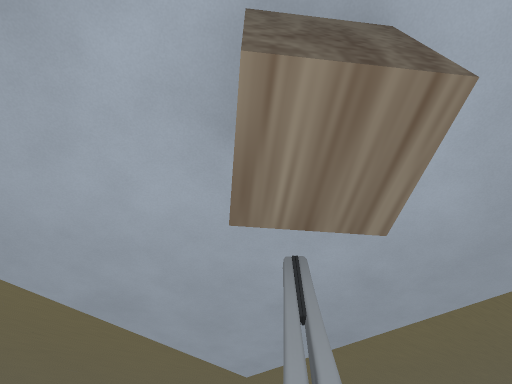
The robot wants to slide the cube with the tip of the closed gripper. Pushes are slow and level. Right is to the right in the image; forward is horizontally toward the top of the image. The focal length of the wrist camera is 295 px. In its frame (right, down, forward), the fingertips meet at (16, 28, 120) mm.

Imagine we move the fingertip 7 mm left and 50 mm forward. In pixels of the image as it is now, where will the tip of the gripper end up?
(285, 158)

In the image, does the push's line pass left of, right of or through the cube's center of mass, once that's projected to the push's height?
Left of it

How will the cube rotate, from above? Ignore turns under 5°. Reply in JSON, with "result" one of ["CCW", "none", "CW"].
{"result": "CW"}

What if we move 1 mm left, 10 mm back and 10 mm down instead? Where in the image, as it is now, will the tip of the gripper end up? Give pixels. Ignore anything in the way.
(288, 256)

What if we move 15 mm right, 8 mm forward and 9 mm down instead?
(329, 229)

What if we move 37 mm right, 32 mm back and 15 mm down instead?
(356, 273)

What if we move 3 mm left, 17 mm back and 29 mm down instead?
(279, 234)
